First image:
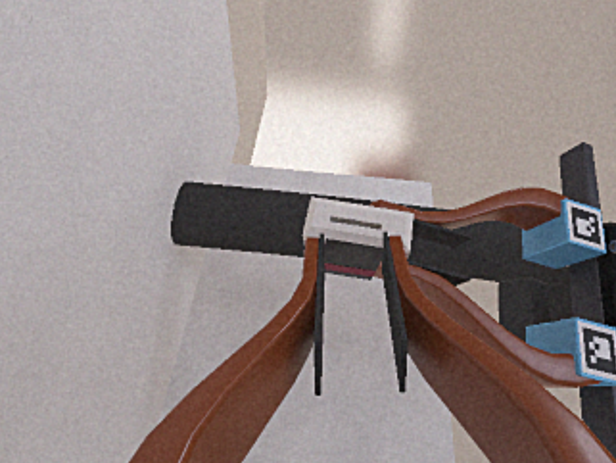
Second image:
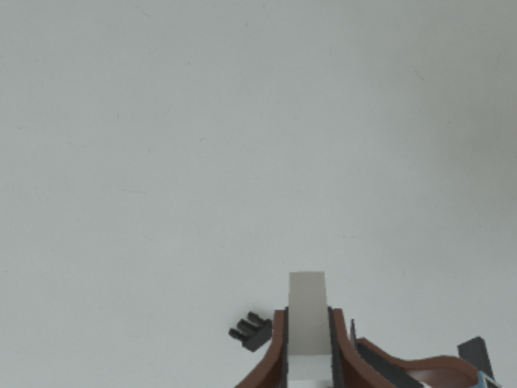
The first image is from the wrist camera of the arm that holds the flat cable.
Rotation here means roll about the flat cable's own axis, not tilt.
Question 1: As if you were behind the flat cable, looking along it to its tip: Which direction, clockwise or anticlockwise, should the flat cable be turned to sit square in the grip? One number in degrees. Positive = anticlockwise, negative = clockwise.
8.9
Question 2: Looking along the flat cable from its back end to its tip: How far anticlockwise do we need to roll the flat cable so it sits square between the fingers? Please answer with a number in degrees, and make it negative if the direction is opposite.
8.9
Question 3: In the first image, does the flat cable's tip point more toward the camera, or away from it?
Away
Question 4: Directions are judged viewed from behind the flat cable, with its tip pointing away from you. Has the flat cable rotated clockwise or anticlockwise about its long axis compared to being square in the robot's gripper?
Clockwise
